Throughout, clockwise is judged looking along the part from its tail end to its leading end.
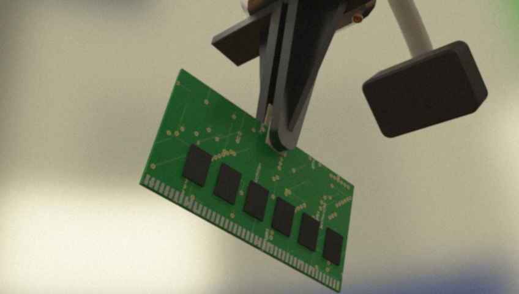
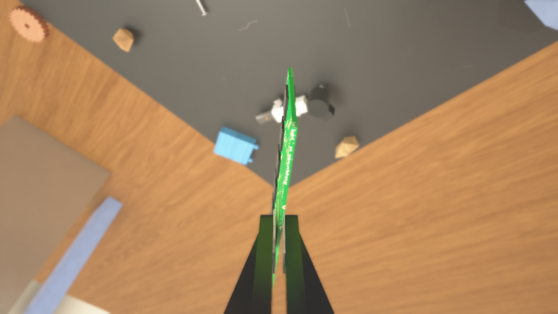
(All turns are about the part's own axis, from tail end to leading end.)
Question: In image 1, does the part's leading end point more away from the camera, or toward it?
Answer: toward
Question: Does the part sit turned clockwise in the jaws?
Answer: yes
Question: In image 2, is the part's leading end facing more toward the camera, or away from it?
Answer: away
